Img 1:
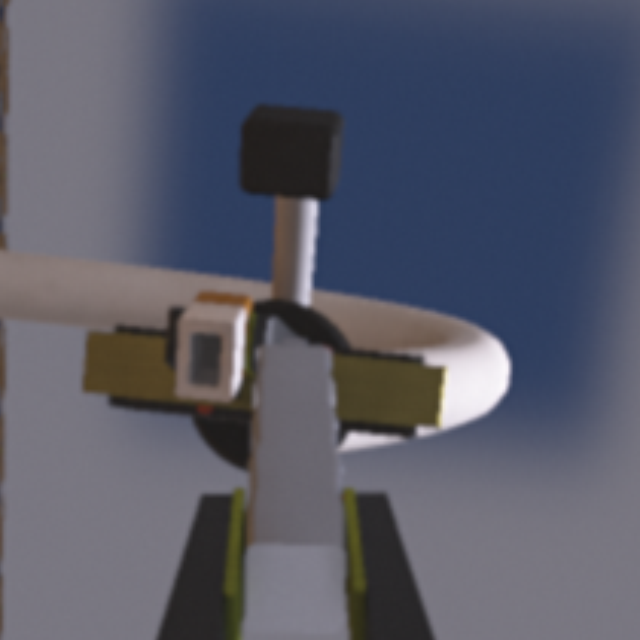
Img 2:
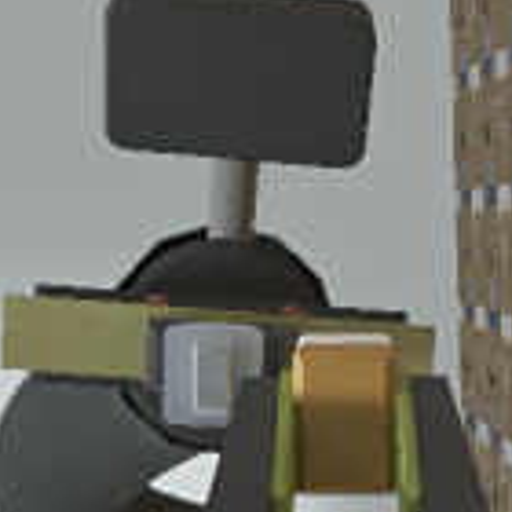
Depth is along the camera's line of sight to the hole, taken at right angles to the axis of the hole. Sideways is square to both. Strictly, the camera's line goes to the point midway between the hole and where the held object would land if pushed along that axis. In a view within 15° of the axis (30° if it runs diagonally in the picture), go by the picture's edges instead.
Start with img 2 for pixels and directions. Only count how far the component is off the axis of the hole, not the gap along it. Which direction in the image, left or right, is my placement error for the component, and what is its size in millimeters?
Left, 15.2 mm

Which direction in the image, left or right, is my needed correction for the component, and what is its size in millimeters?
Right, 15.2 mm

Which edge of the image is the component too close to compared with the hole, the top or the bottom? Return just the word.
top

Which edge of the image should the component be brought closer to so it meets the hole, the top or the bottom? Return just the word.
bottom

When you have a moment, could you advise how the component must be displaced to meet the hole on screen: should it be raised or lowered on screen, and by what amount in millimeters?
Lowered, 1.9 mm

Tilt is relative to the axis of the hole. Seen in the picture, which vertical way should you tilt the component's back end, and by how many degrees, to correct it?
Up, 3°

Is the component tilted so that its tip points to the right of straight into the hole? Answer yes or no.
yes

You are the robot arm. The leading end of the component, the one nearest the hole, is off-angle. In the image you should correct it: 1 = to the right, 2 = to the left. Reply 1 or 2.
2

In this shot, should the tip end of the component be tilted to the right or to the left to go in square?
It should be tilted to the left.
